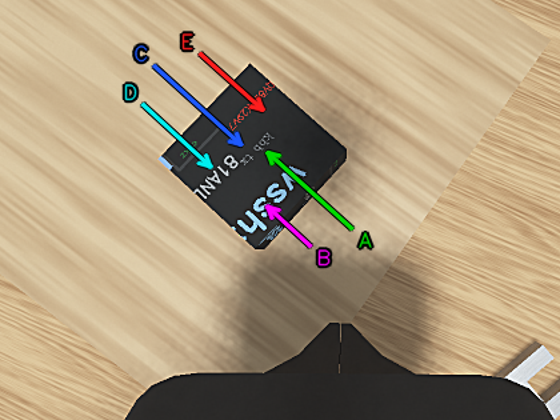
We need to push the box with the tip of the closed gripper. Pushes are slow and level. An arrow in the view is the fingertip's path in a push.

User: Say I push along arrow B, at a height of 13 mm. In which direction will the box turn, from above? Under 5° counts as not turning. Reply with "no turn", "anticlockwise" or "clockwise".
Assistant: clockwise
